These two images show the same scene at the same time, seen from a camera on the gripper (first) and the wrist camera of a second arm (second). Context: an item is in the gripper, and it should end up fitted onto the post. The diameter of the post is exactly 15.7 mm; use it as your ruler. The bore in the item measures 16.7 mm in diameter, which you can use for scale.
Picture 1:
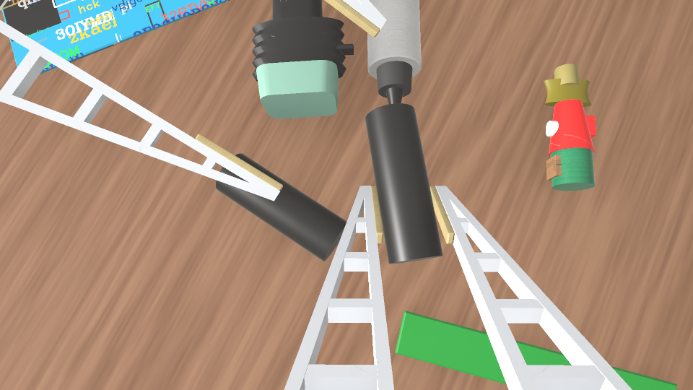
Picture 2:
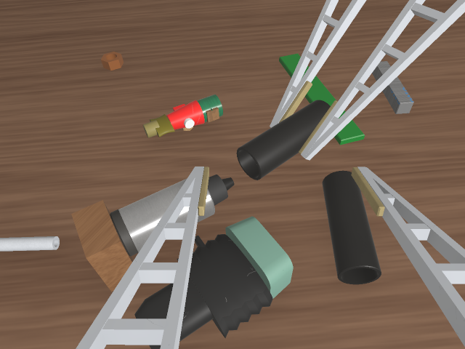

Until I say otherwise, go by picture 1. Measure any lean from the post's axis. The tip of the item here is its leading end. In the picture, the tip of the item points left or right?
left
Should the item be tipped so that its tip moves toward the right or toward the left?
Its tip should move toward the right.
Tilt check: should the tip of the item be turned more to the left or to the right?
right
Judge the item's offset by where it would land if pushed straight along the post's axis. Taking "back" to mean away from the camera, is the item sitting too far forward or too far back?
too far forward
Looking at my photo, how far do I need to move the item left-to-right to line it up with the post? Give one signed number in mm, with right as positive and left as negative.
+2.2 mm
